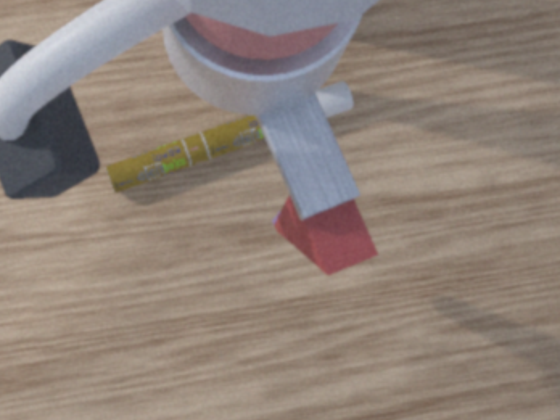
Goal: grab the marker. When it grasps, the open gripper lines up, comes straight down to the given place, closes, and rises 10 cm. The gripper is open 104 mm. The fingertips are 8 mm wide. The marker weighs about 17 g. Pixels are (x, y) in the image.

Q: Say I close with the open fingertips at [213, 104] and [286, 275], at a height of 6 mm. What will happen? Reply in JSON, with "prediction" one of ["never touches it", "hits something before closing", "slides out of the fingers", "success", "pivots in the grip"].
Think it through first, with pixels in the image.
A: Way in: clear.
The fingers overlap it by 10 mm from their tips.
Width at the pads: 15 mm
Once gripped, the pads press on it head-on.
Weight: about 17 g
Center of mass: [230, 136], 1 mm horizontally from the middle of where it's gripped
The pads can hold that.
Answer: {"prediction": "success"}
